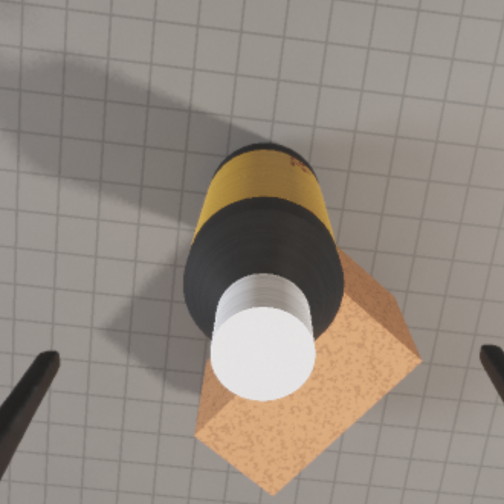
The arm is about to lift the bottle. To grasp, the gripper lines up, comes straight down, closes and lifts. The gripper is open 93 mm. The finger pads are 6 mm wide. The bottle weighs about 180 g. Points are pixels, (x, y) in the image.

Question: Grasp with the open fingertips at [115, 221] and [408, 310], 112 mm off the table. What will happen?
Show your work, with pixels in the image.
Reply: Way in: clear.
The fingers overlap it by 26 mm from their tips.
They meet a corner or a slope.
That's too steep for friction to hold.
Answer: It slips out as the fingers close.
